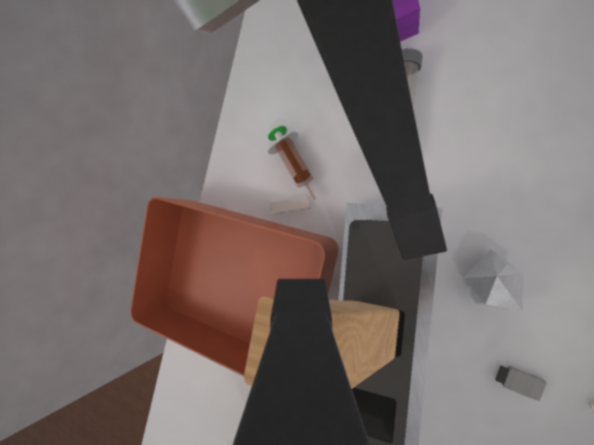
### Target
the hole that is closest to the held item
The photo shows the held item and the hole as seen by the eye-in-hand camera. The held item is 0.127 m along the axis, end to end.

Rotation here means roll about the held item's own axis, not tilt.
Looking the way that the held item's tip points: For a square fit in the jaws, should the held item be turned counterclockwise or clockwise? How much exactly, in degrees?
5.4° clockwise
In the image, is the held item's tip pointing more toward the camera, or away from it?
away
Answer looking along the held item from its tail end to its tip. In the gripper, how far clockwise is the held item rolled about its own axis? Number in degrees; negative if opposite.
-5.4
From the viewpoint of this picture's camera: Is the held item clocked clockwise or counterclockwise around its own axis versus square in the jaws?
counterclockwise
